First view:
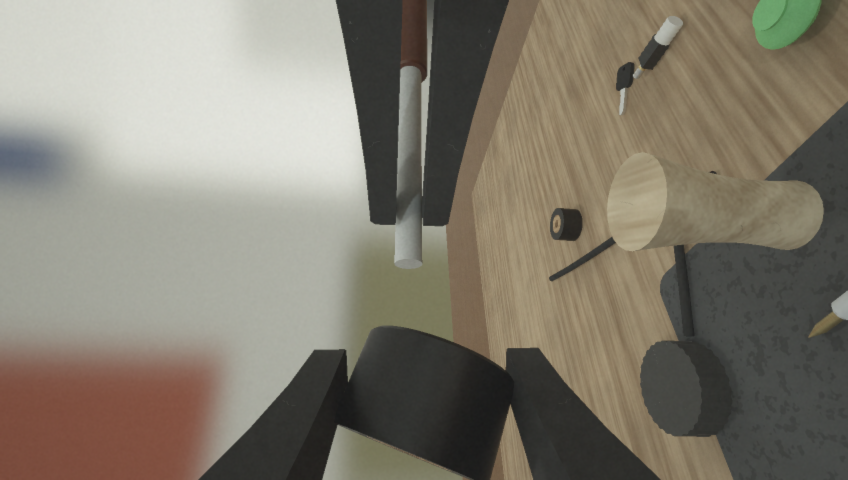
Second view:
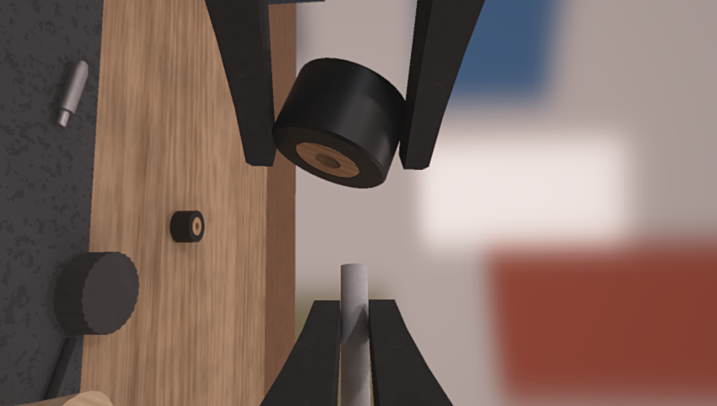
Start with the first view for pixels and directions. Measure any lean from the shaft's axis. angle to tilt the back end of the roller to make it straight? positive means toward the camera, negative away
-3°
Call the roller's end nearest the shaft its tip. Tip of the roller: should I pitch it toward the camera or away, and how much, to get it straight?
Toward, 3°
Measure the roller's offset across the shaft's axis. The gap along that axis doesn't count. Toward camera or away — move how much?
12 mm away from the camera.
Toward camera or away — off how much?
12 mm toward the camera.
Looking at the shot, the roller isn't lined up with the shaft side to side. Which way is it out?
Right
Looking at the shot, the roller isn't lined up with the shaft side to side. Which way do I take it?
Left
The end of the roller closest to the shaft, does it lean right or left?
It leans right.
